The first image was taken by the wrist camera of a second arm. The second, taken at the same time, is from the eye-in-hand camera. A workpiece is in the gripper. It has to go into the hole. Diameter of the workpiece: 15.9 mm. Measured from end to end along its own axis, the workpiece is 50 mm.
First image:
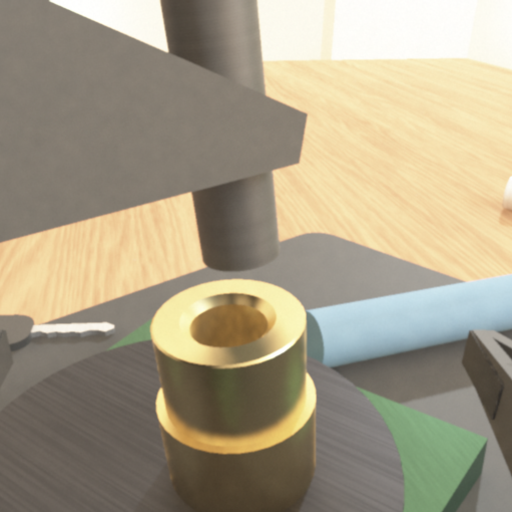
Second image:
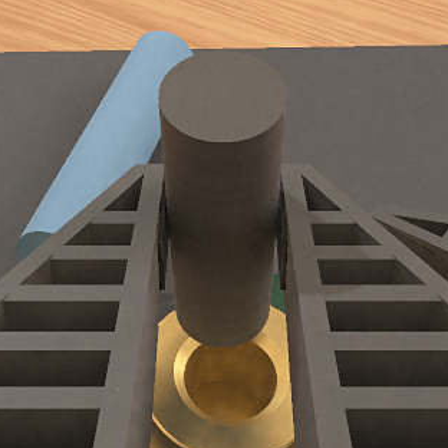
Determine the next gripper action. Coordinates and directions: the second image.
Tilt the workpiece's back end 5° right, pivoting on its tip. Shift the workpiece 3.6 mm right and 5.9 mm towards the camera. Then guide it straight in.
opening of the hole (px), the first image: (227, 318)
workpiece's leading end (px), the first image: (241, 254)
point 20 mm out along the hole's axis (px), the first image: (218, 229)
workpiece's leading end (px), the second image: (222, 305)
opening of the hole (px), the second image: (231, 372)
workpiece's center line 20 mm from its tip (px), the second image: (222, 236)
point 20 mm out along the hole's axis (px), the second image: (243, 313)
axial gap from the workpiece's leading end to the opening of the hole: 11.4 mm
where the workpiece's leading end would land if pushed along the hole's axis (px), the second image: (217, 339)
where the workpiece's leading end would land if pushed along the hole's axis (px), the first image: (244, 302)
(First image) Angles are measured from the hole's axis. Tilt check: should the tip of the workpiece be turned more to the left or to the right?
left
